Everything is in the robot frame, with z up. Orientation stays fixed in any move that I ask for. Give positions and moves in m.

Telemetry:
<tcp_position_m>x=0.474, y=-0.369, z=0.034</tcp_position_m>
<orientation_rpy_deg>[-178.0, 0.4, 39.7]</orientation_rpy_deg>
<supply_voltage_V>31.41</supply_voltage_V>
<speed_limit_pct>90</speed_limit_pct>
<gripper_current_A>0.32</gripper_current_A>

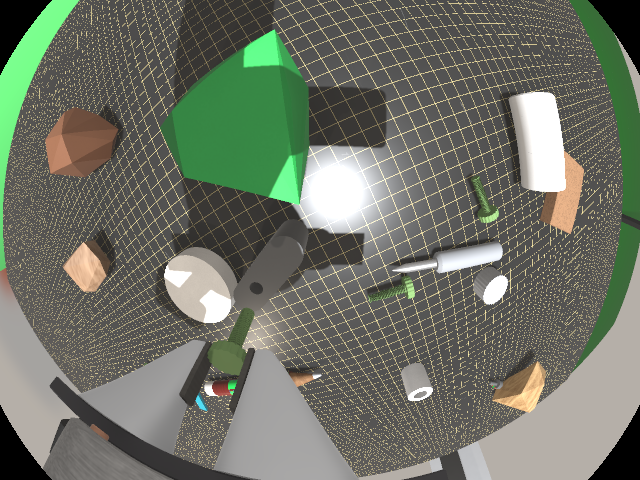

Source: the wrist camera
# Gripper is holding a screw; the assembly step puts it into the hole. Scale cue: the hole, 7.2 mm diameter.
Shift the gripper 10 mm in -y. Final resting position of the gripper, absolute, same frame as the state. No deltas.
x=0.474, y=-0.379, z=0.034
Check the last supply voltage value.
31.41 V
